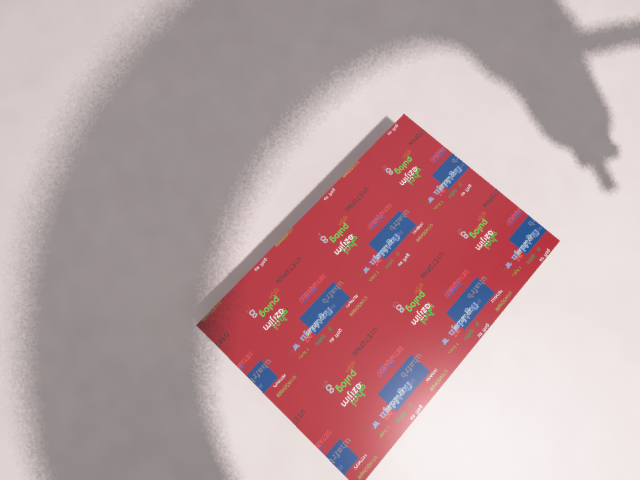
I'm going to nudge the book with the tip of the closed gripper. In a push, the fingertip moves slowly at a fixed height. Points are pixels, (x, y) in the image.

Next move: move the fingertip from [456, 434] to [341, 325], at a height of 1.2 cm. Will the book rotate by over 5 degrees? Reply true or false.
true
